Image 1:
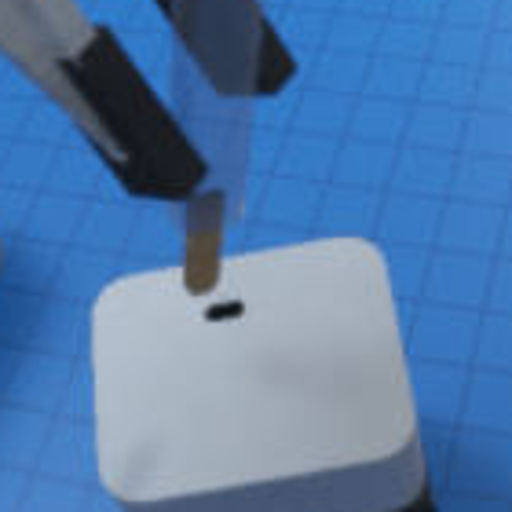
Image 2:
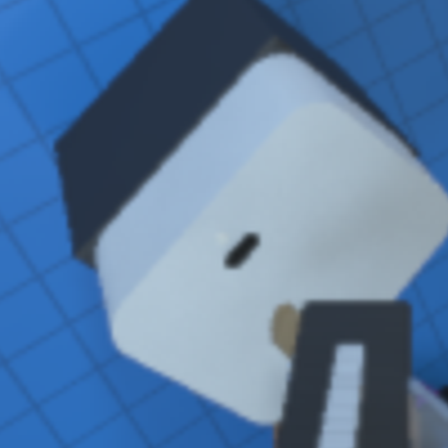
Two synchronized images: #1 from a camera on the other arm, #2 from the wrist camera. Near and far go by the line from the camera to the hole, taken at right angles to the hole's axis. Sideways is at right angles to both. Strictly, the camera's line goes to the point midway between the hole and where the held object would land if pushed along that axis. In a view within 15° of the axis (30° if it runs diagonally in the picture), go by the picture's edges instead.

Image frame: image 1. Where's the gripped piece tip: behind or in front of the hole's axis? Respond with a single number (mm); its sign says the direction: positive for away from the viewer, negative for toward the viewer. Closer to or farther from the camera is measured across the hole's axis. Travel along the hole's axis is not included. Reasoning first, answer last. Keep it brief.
Image 1: tip at [201, 291], hole at [224, 311]
Image 2: tip at [277, 318], hole at [242, 251]
Let g be the gap along the axis, d the offset away from image 1's camera, and s the offset to the right in image 1
s ≈ -2.5 mm
In image 1 it looks 4.3 mm out along the axis: 0.58 g + 0.82 d + 0.01 s = 4.3
In image 2 it looks 11.9 mm out along the axis: 0.6 g - 0.63 d - 0.49 s = 11.9
Solving: g = 13.4 mm, d = -4.2 mm
So: -4.2

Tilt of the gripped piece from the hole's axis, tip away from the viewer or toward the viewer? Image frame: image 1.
toward

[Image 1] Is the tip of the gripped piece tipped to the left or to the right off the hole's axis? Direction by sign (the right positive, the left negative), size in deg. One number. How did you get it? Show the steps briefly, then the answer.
Tip at [201, 291]
50 mm back along its center line: [216, 32]
If it were straight, that would be at [122, 77]
The difference has a component of 105.2 px to the right
At about 7.5 px/mm, that's 105.2 / 7.5 = 14.0 mm
Its rear end leans asin(14.0 / 50) = 16° that way, so its tip points to the left
So: -16
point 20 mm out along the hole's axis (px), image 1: [199, 243]
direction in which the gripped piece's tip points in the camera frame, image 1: [-0.22, 0.74, 0.64]
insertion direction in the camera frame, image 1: [-0.01, 0.60, 0.80]
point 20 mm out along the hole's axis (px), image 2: [276, 325]
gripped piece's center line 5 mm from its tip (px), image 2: [288, 329]
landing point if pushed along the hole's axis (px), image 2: [254, 270]
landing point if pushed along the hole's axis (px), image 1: [218, 334]
